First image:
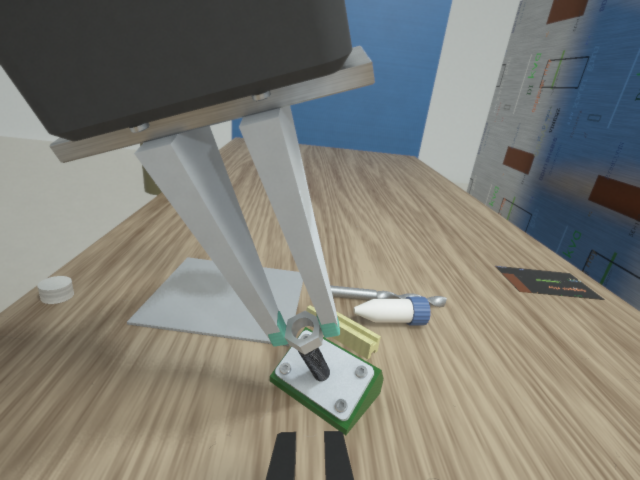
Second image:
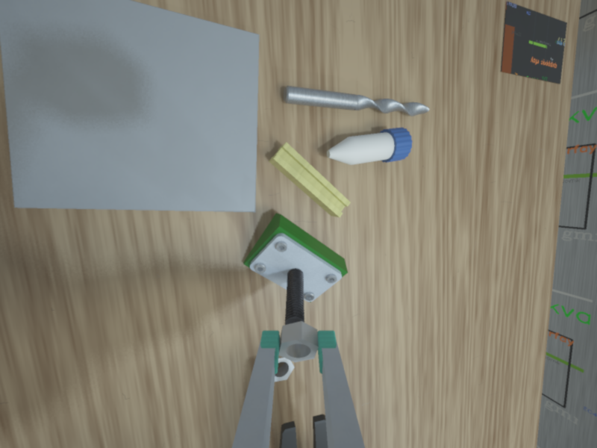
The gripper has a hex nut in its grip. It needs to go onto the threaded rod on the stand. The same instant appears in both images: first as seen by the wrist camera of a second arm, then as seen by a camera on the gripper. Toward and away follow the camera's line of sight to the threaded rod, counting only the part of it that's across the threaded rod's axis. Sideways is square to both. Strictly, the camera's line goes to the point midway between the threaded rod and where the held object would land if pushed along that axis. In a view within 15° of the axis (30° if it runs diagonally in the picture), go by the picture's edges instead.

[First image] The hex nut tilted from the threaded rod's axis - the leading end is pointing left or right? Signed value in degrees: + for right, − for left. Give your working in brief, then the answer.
Leading end at (307, 336)
10 mm back along its center line: (301, 326)
If it were straight, that would be at (301, 326)
The difference has a component of 0.0 px left
At about 2.2 px/mm, that's 0.0 / 2.2 = 0.0 mm
Its back end leans asin(0.0 / 10) = 0° that way
So: 0

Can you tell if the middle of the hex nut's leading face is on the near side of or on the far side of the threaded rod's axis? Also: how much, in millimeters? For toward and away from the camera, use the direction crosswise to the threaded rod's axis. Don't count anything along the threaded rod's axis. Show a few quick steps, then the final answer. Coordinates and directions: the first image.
The first image: leading end at (307, 336), threaded rod at (306, 346)
The second image: leading end at (298, 333), threaded rod at (294, 324)
Let g be the gap along the axis, d the offset away from the first image's camera, and s the offset to the right in the first image
s ≈ 2.4 mm
In the first image it looks 3.8 mm out along the axis: 0.48 g + 0.88 d - 0.01 s = 3.8
In the second image it looks 3.8 mm out along the axis: 0.82 g - 0.53 d - 0.24 s = 3.8
Solving: g = 6.0 mm, d = 1.1 mm
So: far side, 1.1 mm
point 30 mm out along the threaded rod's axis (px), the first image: (289, 316)
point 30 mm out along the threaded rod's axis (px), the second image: (293, 393)
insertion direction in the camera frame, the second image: [0.00, -0.53, 0.85]
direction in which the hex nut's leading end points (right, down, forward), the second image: [0.00, -0.53, 0.85]
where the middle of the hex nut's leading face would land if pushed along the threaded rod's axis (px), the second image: (298, 321)
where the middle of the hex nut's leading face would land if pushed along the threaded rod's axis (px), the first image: (310, 341)
